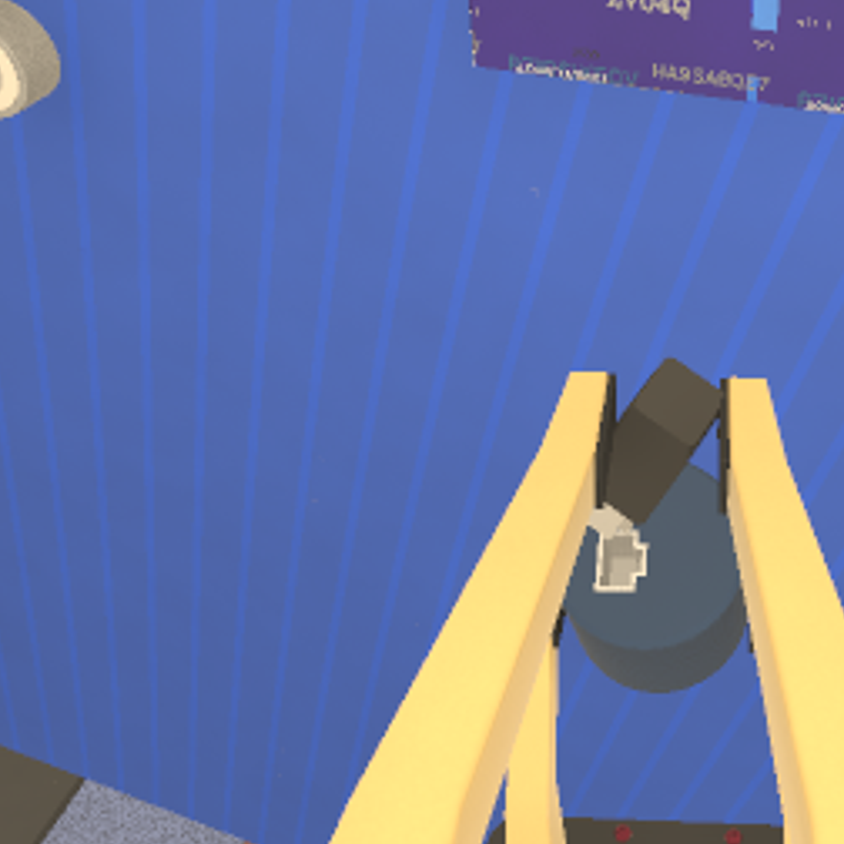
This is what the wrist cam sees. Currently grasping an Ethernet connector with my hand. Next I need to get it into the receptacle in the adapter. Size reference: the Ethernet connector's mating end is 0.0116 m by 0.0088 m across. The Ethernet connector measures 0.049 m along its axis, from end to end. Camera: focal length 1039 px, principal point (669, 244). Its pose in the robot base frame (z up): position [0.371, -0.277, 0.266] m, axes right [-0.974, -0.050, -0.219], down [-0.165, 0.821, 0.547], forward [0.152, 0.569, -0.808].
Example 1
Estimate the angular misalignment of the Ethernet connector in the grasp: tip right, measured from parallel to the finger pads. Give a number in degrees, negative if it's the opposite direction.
-16.3
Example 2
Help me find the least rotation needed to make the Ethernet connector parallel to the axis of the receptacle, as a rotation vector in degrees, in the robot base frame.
[-4, 6, 19]
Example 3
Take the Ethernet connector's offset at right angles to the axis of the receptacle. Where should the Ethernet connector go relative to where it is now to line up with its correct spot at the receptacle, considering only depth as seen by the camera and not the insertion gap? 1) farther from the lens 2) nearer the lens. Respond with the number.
1
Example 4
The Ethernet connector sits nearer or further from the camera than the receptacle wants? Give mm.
Nearer, 1 mm.
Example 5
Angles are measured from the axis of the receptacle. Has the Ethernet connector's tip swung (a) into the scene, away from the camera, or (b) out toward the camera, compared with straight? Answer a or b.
a
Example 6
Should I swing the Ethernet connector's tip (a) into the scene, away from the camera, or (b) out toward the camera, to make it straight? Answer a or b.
b
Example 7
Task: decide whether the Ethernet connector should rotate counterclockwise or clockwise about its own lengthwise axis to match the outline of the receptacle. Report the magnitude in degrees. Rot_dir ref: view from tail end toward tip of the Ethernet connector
28.4° counterclockwise
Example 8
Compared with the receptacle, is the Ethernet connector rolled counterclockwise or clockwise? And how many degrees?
28.4° clockwise
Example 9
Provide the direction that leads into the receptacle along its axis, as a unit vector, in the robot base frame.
[-0.05, 0.94, -0.33]
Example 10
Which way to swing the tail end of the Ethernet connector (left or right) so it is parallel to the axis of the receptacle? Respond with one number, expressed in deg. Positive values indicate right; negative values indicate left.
-19.5
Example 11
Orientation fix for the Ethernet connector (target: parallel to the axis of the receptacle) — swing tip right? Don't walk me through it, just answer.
Yes
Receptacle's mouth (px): (617, 559)
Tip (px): (611, 509)
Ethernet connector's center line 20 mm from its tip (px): (636, 469)
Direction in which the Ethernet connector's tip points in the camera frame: [-0.28, 0.57, 0.77]
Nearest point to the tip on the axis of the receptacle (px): (600, 506)
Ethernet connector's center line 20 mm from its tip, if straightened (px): (598, 467)
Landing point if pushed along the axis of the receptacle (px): (627, 562)
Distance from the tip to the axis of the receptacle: 2 mm
